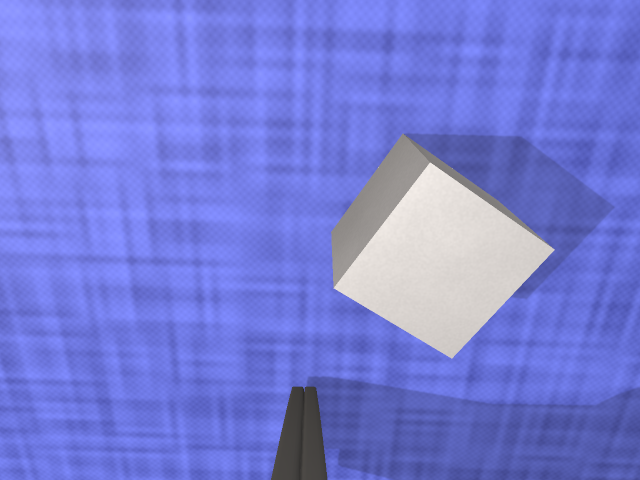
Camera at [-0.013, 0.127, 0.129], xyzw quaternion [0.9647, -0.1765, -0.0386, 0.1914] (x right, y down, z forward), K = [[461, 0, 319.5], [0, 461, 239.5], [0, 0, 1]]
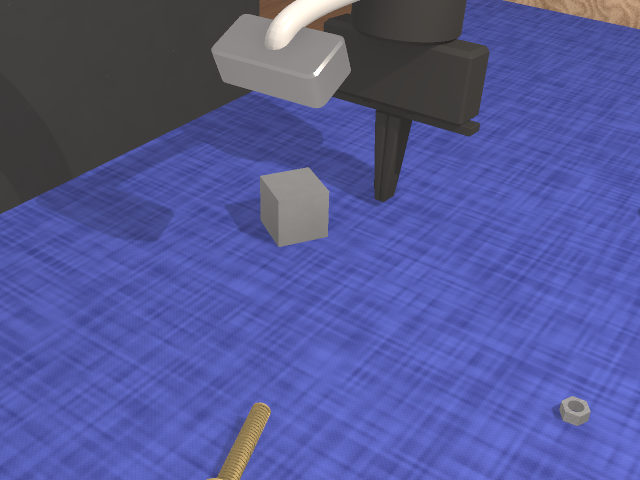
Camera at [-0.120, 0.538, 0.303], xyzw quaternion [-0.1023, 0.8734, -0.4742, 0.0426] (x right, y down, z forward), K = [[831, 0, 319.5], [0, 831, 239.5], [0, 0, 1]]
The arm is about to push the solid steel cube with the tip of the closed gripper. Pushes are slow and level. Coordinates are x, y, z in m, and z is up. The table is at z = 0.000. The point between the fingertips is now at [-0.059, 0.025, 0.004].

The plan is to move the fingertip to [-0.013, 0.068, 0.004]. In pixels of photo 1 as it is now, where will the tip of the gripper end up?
[396, 249]

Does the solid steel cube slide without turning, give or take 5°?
Yes
